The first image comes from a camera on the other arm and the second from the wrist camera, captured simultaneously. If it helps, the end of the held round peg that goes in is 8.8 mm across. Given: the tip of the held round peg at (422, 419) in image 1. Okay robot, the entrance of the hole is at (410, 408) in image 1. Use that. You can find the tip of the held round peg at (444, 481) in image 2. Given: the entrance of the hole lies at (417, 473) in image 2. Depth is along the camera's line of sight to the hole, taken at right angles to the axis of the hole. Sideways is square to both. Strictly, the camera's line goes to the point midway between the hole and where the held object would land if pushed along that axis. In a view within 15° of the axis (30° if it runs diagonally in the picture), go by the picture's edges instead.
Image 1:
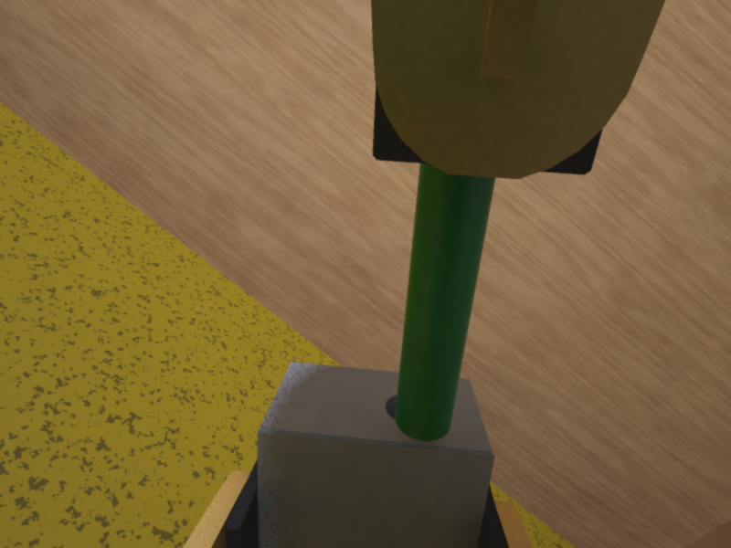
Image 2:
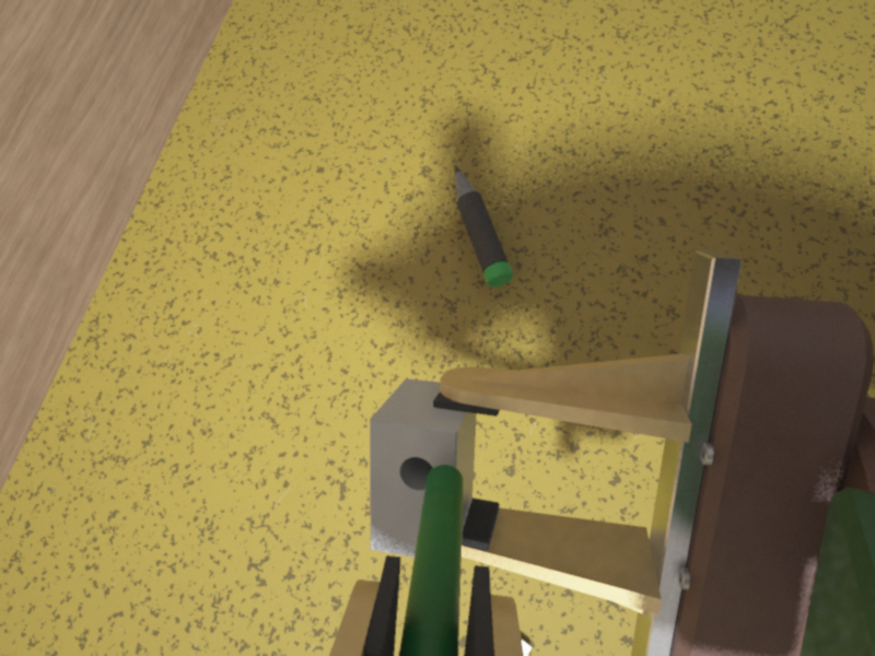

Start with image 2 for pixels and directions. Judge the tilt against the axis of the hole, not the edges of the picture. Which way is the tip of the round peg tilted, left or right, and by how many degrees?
Left, 9.1 degrees
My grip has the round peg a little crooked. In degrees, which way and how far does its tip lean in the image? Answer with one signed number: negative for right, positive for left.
9.1°
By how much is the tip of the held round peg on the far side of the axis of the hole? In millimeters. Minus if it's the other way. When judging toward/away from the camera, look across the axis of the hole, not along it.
-4.0
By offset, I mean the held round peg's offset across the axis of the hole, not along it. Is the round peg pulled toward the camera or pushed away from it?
pulled
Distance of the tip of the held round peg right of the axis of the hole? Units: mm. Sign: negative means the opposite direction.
6.8
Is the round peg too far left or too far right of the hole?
right
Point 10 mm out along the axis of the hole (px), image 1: (416, 357)
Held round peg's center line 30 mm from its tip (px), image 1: (447, 241)
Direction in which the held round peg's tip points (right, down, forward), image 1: [-0.04, 0.89, 0.45]
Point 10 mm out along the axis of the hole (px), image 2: (405, 495)
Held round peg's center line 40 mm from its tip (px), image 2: (432, 615)
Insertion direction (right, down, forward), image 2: [0.23, -0.23, 0.95]
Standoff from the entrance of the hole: 3.6 mm
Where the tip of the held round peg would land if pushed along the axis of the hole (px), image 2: (448, 473)
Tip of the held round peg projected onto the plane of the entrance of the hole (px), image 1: (420, 438)
